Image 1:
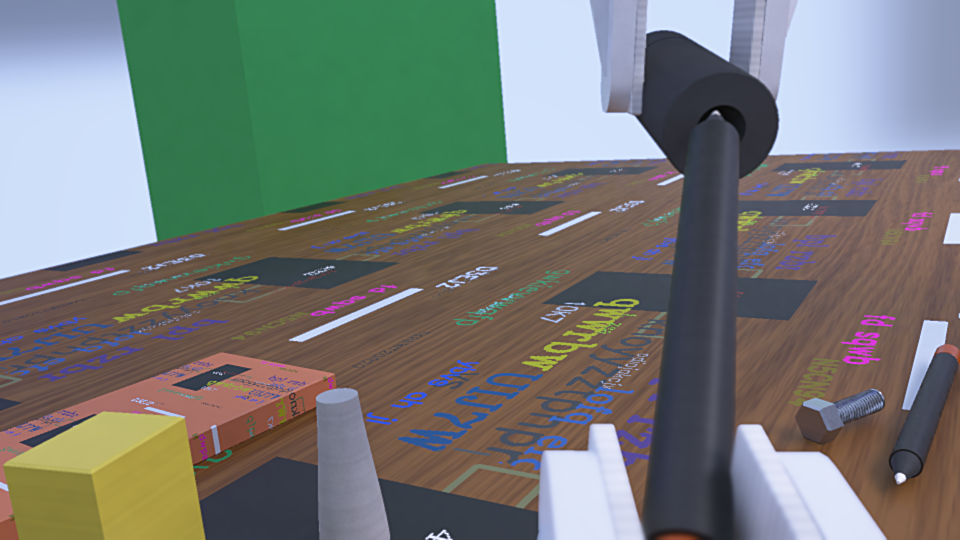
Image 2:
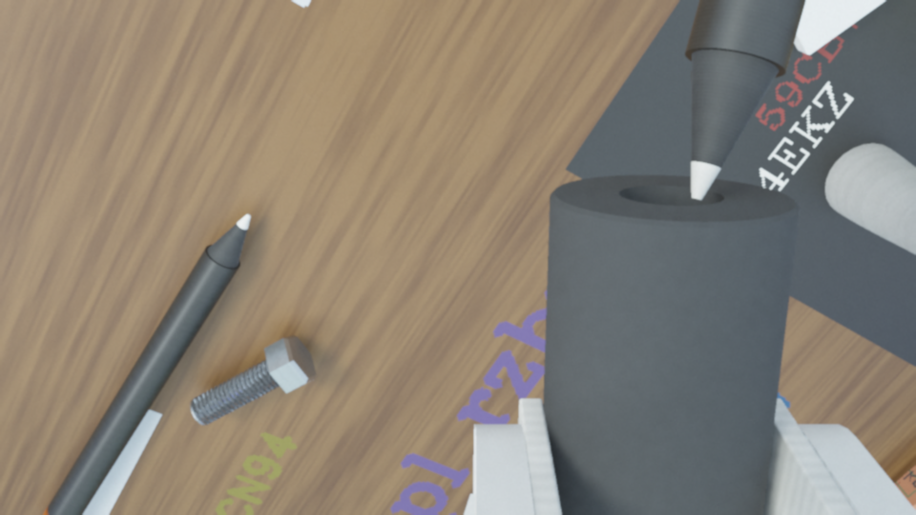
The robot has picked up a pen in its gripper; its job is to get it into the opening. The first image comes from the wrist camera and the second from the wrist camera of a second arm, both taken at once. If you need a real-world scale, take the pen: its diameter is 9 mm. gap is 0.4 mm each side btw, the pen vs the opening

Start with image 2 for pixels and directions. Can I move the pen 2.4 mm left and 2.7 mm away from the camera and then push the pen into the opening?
No. Tilt the pen's rear end 11° left and 16° towards the camera, pivoting on its leading end. Then make that move, and slide it straight in.
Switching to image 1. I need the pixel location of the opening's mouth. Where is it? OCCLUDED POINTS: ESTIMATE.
(721, 129)
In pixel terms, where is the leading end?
(715, 113)
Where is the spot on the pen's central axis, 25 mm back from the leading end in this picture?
(711, 173)
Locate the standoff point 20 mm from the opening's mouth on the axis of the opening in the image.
(751, 156)
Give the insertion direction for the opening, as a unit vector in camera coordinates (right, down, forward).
[0.00, -0.39, 0.92]
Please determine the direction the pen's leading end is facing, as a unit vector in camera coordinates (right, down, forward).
[0.25, -0.56, 0.79]
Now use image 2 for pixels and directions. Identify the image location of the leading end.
(696, 199)
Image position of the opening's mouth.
(670, 195)
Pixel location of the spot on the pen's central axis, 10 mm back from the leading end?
(726, 92)
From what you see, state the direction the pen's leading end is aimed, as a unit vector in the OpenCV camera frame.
[-0.25, 0.97, 0.06]
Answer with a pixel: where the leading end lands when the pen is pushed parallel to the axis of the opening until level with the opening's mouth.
(696, 202)
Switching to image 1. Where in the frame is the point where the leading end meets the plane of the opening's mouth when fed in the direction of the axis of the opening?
(715, 113)
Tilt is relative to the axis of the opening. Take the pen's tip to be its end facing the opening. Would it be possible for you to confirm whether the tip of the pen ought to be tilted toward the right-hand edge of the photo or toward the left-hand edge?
It ought to be tilted toward the left-hand edge.
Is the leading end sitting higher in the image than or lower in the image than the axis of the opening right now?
higher
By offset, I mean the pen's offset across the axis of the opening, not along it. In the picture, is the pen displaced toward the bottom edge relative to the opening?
No
